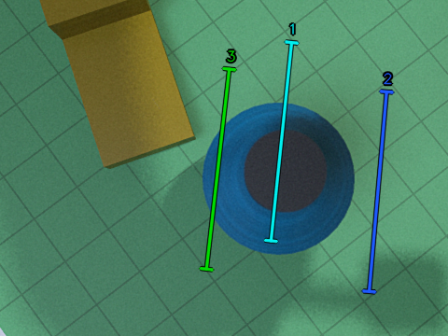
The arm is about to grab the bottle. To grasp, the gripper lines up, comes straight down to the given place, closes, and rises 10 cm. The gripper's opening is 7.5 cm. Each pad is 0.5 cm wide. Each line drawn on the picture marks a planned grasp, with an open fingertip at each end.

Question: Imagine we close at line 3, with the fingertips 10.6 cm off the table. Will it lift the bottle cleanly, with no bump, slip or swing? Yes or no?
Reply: No
